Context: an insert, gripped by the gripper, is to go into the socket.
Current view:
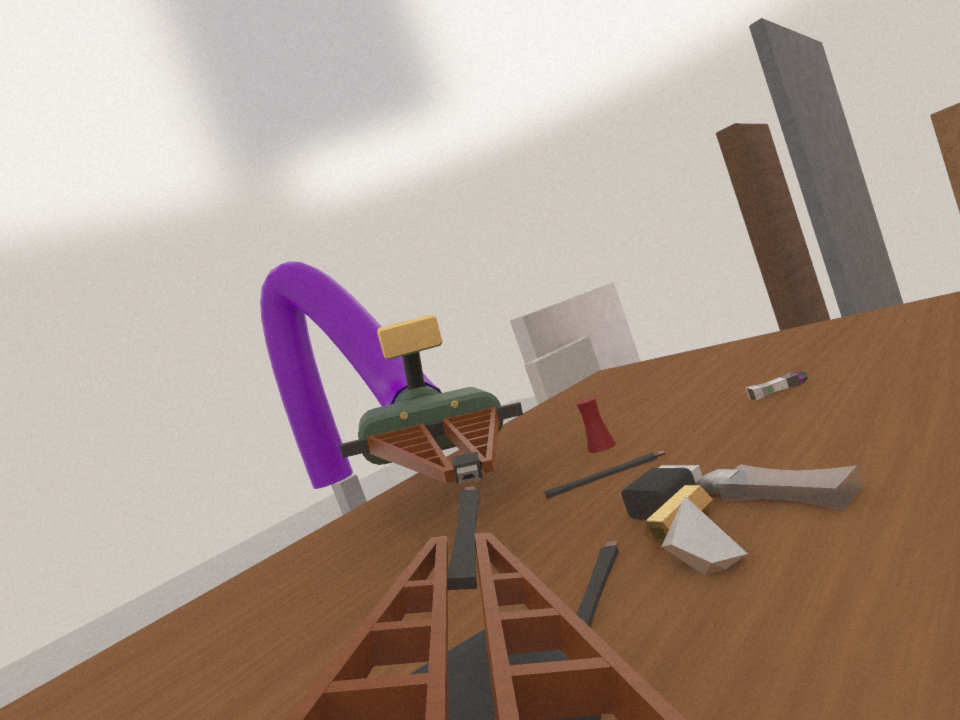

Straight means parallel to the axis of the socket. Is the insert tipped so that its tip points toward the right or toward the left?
Its tip points toward the right.
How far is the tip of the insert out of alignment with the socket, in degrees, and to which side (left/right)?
4 degrees, right
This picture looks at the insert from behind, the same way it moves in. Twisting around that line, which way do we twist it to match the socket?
Counterclockwise.
